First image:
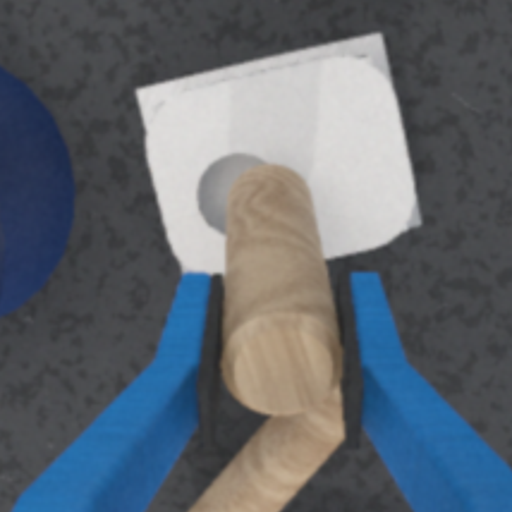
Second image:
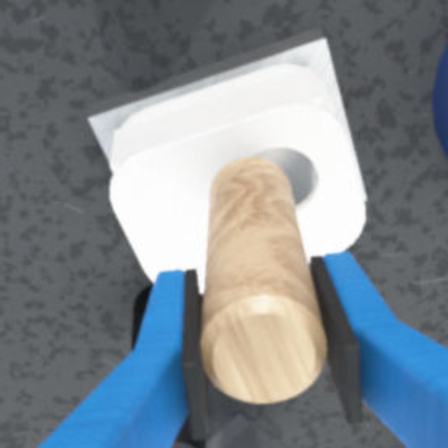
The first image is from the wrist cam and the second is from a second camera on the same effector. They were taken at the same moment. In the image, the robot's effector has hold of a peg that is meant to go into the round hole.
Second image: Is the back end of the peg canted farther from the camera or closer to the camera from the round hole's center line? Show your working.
Tip at (250, 193)
50 mm back along its center line: (258, 288)
If it were straight, that would be at (272, 333)
The difference has a component of 42.4 px closer to the camera
At about 4.0 px/mm, that's 42.4 / 4.0 = 10.6 mm
Its back end leans asin(10.6 / 50) = 12° that way, so its tip points farther from the camera
Answer: closer
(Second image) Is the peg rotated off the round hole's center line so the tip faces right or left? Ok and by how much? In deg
right, 1°
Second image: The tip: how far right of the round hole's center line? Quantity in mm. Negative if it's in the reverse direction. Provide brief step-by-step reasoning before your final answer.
Tip at (250, 193), round hole at (277, 183)
Gap along the axis ≈ 3.9 mm
Pushed straight in, it lands at (248, 184)
Its miss has a component of 28.5 px left
Scale that way ≈ 4.02 px/mm
Offset = 28.5 / 4.02 = 7.1 mm
Answer: -7.1
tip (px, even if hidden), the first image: (269, 201)
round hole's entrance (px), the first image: (239, 196)
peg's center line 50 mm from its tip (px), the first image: (278, 303)
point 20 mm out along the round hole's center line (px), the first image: (235, 211)
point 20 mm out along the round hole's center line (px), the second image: (287, 229)
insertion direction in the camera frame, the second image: [-0.04, -0.59, 0.81]
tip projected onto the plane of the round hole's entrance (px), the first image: (269, 198)
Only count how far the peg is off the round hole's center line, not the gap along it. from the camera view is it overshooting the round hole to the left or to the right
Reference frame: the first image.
to the right
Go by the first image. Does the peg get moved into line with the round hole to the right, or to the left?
left
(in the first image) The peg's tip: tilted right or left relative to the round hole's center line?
left
